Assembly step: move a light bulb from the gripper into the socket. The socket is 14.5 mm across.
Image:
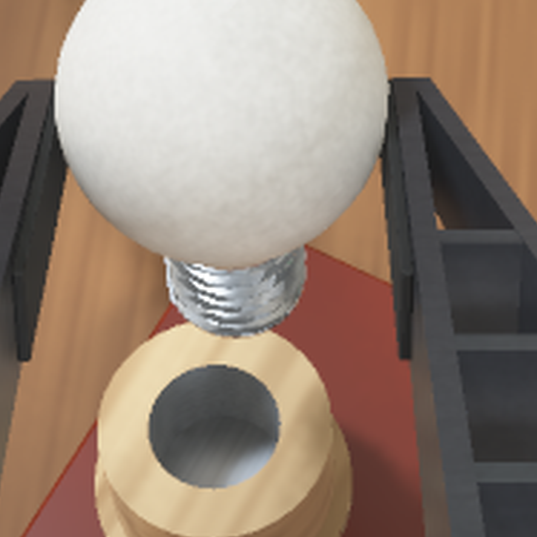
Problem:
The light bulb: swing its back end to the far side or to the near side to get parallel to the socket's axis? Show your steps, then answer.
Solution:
If it were straight, the light bulb would be seen about 28° from end-on
It's seen about 31° from end-on
Its back end leans 31 - 28 = 3° to the far side, so its bottom points to the near side
=> near side
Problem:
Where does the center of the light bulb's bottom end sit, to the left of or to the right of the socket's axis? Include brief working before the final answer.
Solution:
Bottom at x=237, y=281, socket at x=214, y=425
Gap along the axis ≈ 22.9 mm
Pushed straight in, it lands at x=249, y=377
Its miss has a component of 41.6 px right
Scale that way ≈ 9.17 px/mm
Offset = 41.6 / 9.17 = 4.5 mm
=> right
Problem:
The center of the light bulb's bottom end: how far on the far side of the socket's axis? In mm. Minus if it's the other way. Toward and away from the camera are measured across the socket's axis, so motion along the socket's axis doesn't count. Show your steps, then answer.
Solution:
Bottom at x=237, y=281, socket at x=214, y=425
Gap along the axis ≈ 22.9 mm
Pushed straight in, it lands at x=249, y=377
Its miss has a component of 42.0 px to the far side
Scale that way ≈ 8.46 px/mm
Offset = 42.0 / 8.46 = 5.0 mm
=> 5.0
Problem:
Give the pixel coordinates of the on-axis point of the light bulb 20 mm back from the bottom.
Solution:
x=227, y=170
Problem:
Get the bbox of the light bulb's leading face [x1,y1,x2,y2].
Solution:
[171, 224, 303, 339]
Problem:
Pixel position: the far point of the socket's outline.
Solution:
x=205, y=365
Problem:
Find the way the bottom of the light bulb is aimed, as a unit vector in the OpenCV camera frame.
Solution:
[0.04, 0.60, 0.80]
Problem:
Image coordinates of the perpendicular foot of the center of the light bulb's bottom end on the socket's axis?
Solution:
x=198, y=331
